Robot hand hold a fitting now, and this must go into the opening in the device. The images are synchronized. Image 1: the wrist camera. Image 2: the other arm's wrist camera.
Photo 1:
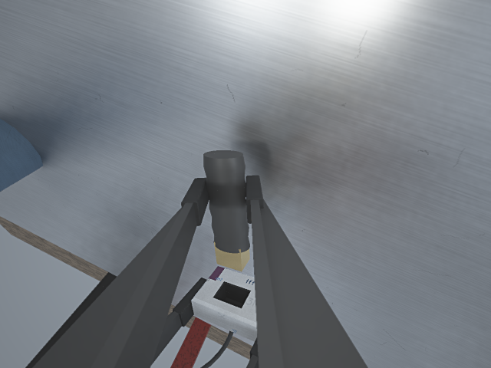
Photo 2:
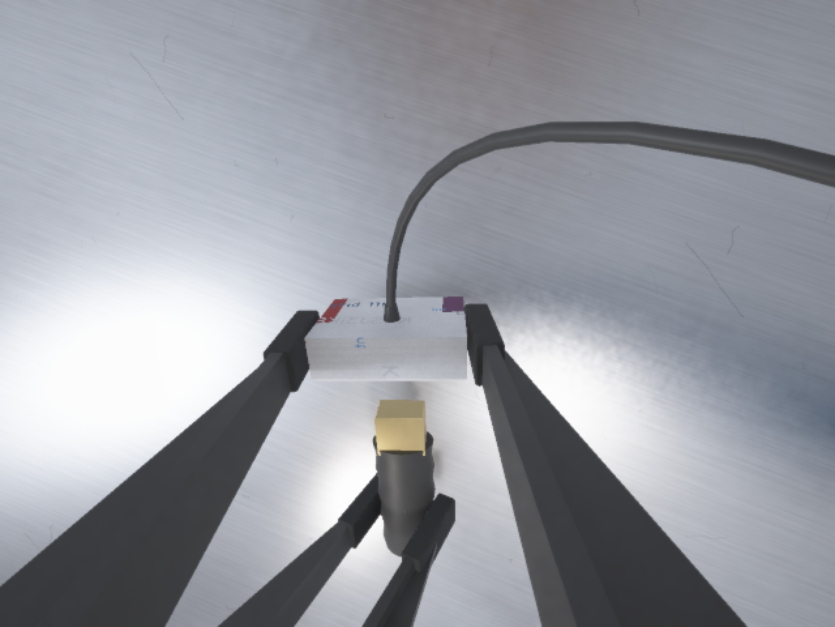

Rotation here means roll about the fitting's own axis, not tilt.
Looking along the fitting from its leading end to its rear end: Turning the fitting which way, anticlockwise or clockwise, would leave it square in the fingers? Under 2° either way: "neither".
Clockwise
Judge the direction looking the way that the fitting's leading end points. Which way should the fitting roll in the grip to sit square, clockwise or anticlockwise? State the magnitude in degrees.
25° anticlockwise
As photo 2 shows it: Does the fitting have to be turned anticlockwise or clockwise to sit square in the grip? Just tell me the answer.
Clockwise
